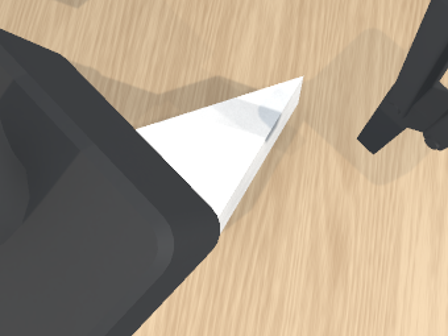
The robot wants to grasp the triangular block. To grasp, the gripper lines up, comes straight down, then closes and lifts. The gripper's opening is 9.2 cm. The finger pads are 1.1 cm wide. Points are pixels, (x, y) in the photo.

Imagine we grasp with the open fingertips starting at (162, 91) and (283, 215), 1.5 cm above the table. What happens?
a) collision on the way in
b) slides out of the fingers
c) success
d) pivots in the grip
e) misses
c
